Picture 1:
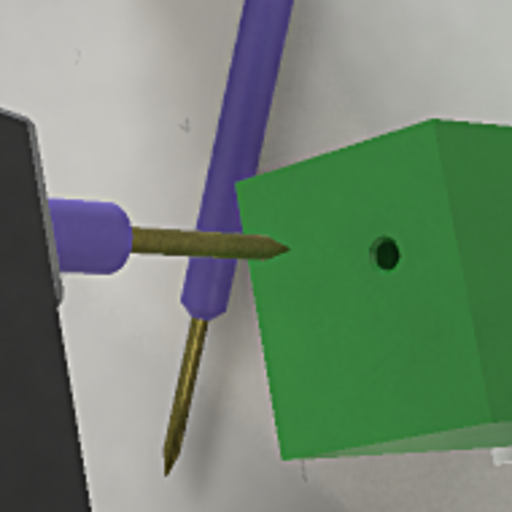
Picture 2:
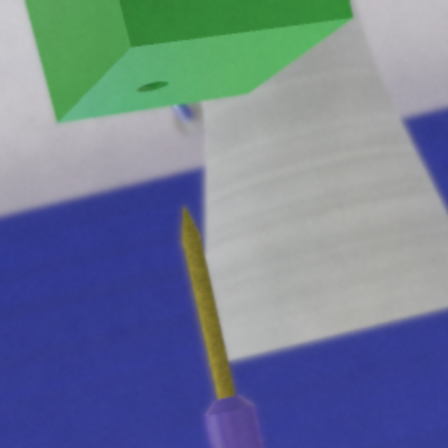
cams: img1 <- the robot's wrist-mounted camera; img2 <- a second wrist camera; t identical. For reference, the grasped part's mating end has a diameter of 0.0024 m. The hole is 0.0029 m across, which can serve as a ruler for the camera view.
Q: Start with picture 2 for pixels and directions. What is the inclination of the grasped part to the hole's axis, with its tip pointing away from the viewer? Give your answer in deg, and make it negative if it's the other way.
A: 0
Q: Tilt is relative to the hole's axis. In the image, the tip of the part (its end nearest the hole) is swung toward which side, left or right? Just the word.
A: right
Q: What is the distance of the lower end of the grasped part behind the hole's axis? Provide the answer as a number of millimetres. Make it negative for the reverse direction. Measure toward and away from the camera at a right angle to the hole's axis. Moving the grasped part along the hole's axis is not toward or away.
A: 0.5
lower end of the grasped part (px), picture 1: (288, 249)
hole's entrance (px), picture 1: (384, 255)
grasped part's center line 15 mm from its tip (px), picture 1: (179, 242)
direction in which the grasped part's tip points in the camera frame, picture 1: [0.79, 0.09, 0.61]
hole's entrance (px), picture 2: (152, 86)
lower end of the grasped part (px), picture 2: (184, 206)
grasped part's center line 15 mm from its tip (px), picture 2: (212, 333)
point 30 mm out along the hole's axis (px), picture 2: (217, 344)
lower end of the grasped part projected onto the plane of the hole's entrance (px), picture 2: (154, 87)
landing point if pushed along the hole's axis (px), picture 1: (380, 252)
